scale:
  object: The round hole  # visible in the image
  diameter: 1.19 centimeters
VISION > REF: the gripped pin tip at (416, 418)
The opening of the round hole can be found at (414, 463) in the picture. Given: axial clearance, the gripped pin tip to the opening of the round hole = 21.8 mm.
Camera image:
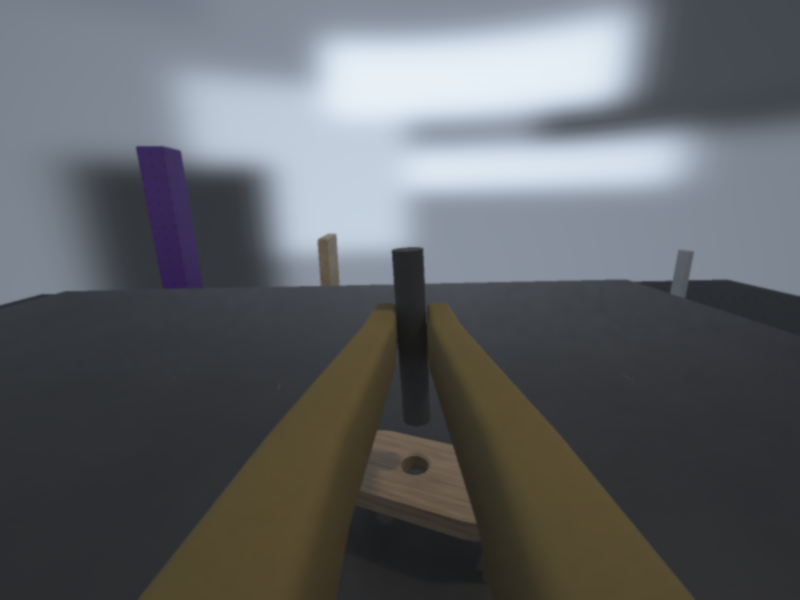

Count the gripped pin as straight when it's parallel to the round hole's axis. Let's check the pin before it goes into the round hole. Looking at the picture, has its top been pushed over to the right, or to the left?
Left
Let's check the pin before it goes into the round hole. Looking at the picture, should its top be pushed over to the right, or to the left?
Right
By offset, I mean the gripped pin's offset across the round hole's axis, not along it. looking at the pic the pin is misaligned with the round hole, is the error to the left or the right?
to the right
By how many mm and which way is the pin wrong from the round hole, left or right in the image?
1 mm right
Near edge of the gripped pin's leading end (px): (416, 426)
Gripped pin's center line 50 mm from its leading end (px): (410, 301)
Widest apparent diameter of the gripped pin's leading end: 28 px
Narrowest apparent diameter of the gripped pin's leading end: 16 px
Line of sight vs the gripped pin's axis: 56.7°
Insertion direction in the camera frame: [0.02, 0.96, 0.26]
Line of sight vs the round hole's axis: 50.5°
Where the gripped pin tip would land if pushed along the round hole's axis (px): (417, 462)
